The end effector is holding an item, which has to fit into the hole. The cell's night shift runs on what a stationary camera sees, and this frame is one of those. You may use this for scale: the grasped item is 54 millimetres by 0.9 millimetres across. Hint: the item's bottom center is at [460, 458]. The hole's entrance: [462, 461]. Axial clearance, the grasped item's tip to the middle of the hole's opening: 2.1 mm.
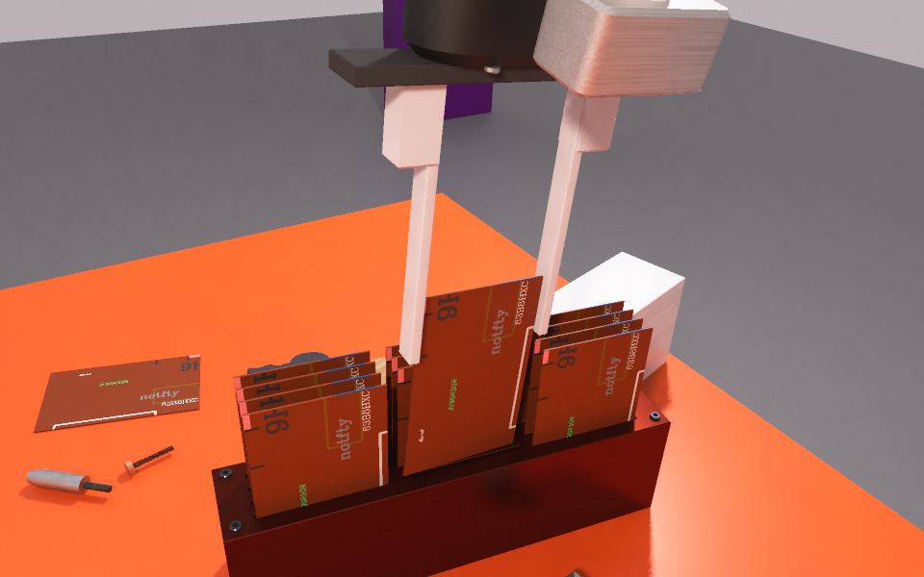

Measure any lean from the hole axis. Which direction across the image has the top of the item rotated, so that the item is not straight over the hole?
Right

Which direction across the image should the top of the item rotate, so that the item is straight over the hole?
Left

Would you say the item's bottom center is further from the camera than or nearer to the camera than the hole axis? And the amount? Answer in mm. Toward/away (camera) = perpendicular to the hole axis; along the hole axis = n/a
0 mm

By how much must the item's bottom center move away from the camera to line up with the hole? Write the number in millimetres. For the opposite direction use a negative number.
0

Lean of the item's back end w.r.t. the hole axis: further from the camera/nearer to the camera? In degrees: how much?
Further, 2°

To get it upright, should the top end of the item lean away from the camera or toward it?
toward

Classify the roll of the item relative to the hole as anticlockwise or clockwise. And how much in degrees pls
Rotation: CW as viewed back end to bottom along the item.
Anticlockwise, 7°

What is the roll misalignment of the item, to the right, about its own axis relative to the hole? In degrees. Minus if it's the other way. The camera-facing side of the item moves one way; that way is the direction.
7
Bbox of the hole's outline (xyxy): [401, 445, 520, 479]
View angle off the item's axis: 48°
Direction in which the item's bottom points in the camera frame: [-0.11, 0.87, 0.49]
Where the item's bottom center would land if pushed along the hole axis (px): [459, 462]
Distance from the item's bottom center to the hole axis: 1 mm
